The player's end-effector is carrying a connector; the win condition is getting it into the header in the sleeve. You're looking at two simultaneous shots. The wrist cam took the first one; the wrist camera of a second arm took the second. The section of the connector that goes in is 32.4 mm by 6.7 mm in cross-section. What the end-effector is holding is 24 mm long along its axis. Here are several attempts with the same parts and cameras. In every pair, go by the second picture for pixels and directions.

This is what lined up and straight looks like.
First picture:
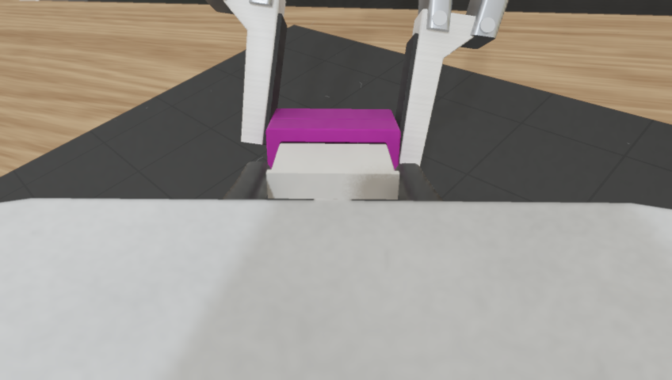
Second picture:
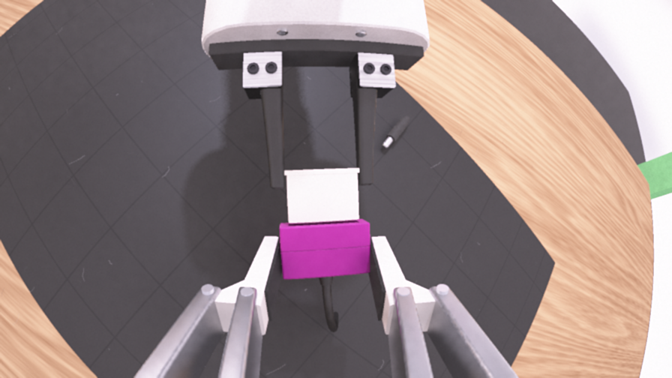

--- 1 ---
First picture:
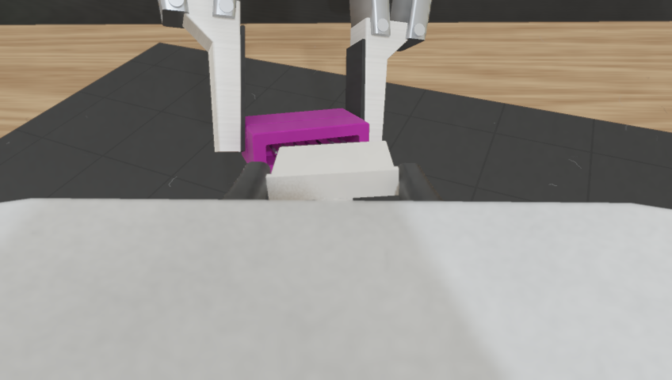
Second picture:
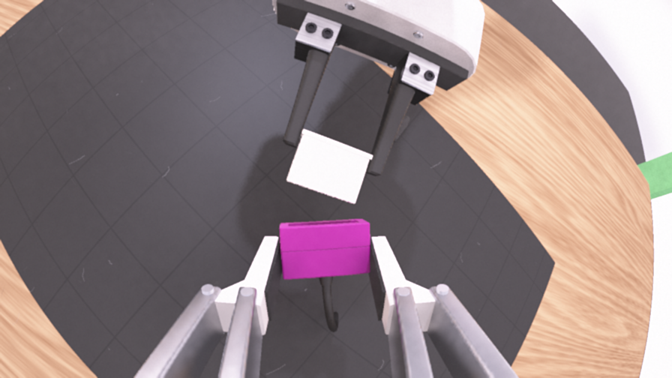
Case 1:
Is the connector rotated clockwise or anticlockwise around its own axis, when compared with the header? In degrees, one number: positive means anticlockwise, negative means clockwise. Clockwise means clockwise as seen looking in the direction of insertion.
4.2
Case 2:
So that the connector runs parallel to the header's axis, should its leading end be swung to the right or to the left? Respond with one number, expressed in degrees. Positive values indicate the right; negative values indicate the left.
20.8
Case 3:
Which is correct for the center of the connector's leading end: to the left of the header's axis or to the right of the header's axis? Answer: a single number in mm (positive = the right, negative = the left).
-0.8
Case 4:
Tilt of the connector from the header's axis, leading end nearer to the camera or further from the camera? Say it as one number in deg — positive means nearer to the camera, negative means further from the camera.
4.5
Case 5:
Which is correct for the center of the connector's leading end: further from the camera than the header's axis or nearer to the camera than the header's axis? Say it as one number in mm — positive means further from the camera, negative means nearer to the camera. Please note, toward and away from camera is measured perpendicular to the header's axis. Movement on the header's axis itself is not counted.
-3.0
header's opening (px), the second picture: [323, 223]

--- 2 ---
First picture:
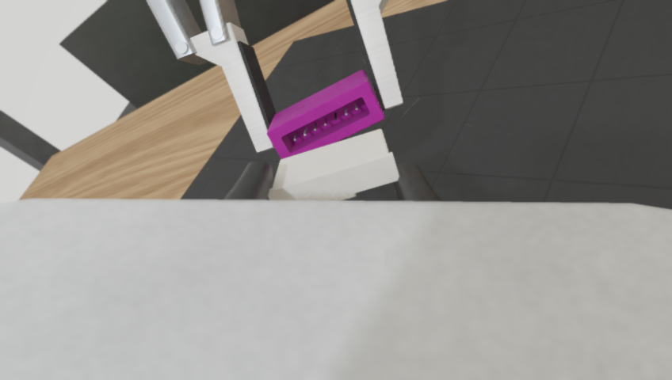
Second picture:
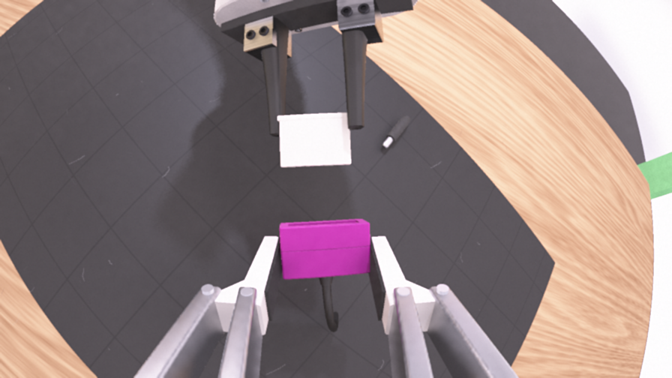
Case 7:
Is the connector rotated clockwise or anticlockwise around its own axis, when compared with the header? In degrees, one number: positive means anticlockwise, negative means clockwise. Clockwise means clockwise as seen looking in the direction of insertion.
-9.1
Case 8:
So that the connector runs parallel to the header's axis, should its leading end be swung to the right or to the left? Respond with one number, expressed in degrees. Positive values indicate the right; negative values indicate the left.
0.0
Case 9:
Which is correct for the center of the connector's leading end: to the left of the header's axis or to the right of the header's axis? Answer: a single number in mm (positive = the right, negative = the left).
-2.5
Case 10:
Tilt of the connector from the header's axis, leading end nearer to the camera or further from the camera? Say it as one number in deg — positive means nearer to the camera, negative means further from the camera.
0.0
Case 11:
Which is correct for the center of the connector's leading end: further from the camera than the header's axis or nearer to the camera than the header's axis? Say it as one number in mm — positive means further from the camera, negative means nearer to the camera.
1.7
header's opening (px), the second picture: [323, 223]

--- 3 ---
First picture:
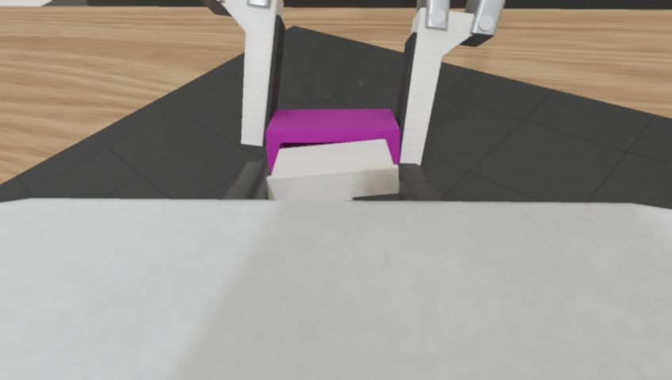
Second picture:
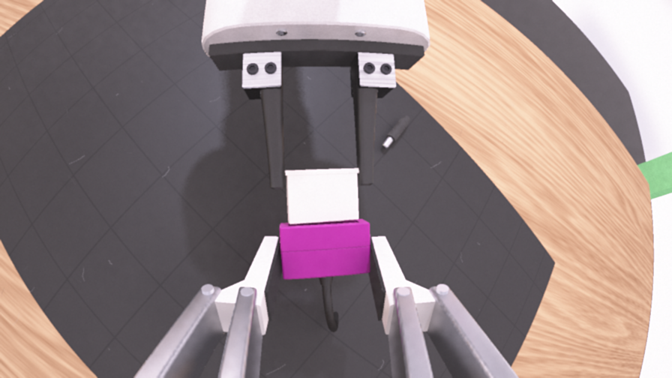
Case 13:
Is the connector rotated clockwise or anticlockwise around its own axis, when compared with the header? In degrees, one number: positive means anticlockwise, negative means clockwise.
5.2
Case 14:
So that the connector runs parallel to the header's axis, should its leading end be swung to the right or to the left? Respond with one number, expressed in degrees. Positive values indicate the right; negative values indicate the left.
0.0
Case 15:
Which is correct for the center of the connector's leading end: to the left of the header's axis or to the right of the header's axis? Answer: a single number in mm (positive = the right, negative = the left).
0.0
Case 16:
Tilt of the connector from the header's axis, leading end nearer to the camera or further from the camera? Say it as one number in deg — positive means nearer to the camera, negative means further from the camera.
0.0
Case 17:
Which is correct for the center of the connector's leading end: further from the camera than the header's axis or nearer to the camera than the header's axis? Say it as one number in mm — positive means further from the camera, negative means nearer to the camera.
-0.1
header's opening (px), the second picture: [323, 223]
